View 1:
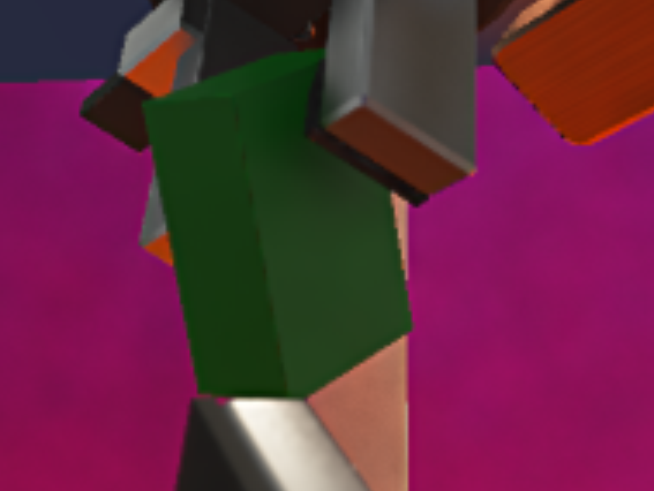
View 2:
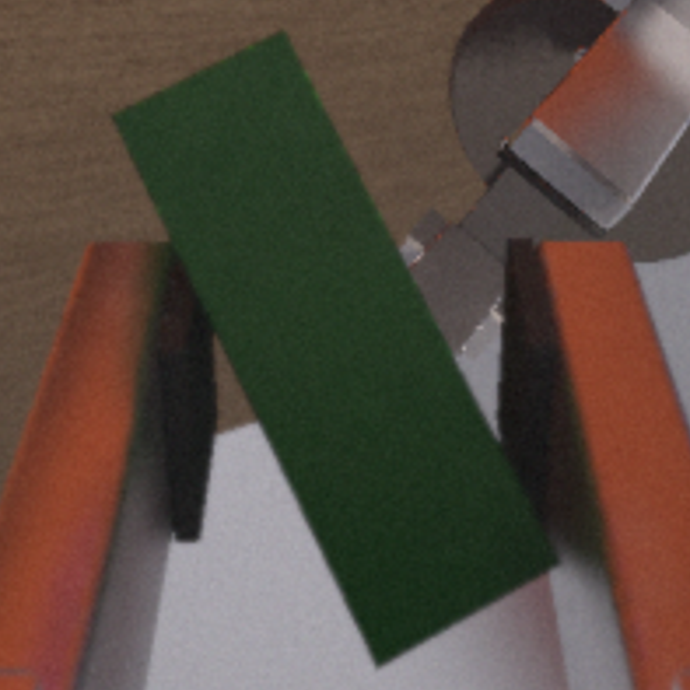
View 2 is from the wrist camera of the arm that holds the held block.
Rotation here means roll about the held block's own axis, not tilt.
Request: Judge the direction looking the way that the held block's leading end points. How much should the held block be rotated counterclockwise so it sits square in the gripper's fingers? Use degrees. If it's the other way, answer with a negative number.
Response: -27.5
